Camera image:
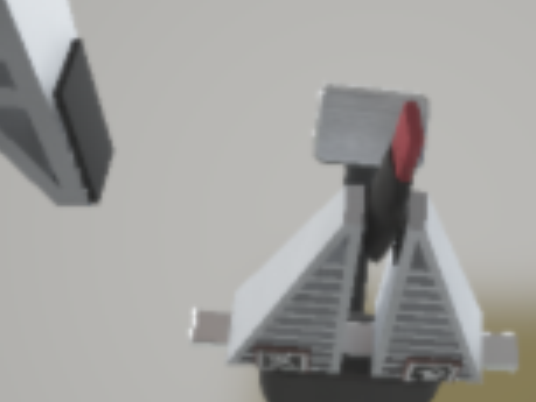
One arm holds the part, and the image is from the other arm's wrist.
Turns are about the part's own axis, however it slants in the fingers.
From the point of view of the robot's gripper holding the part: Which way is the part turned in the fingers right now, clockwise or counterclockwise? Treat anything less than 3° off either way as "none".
clockwise
